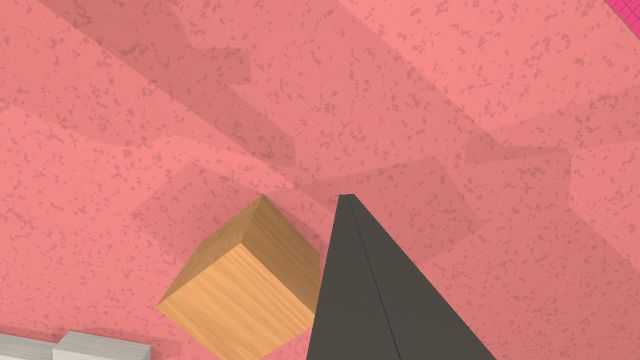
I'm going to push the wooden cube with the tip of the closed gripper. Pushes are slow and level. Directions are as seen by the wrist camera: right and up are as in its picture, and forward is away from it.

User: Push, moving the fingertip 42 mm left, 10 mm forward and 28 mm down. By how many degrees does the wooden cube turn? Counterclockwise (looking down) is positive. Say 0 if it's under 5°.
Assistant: 12

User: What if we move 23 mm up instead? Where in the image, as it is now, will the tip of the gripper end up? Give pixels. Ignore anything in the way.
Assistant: (346, 150)

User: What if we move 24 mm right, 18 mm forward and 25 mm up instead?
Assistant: (394, 149)

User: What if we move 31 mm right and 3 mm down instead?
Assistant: (423, 216)

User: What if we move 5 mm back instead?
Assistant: (347, 209)

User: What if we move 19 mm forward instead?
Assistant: (342, 204)
